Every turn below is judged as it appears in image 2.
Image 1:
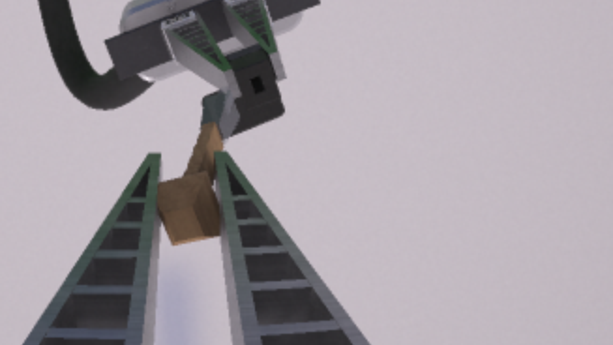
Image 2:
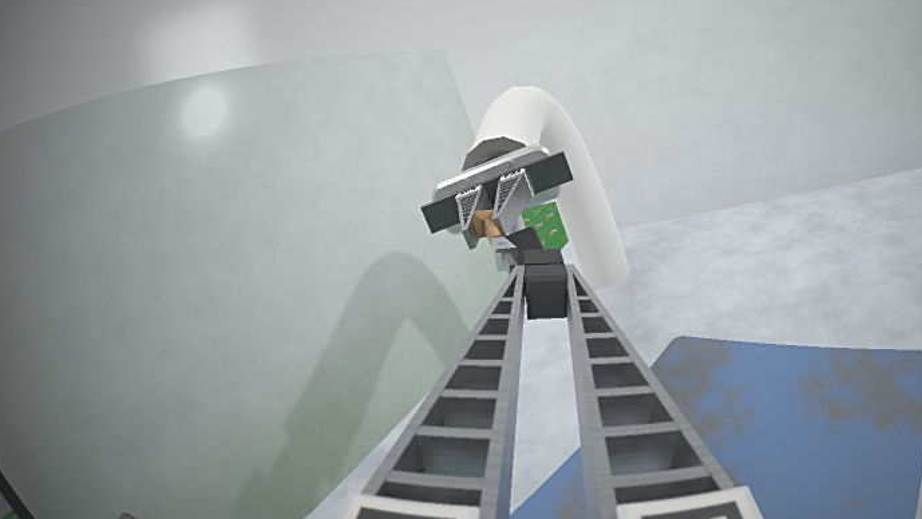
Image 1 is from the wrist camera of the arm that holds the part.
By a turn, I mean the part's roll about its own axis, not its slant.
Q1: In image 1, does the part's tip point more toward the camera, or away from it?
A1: Away
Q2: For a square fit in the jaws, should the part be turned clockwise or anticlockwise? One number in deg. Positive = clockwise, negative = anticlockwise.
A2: -18.8
